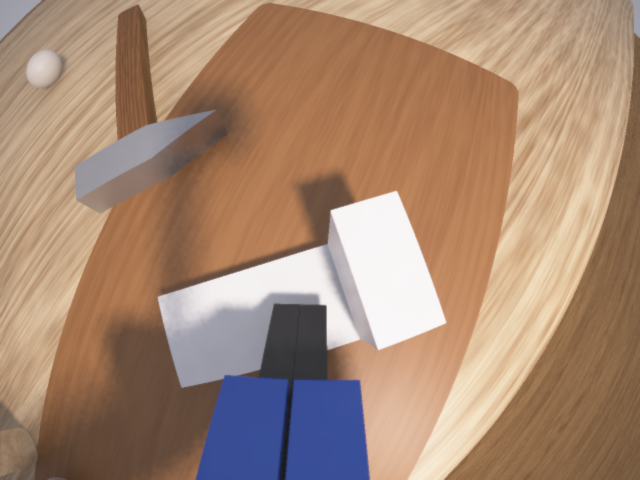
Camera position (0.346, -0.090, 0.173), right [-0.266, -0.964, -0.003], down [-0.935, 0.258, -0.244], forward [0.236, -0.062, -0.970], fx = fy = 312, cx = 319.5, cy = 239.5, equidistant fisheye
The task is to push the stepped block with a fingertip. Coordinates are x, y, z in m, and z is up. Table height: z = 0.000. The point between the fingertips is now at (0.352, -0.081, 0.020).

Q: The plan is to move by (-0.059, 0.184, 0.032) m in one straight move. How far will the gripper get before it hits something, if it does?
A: All the way
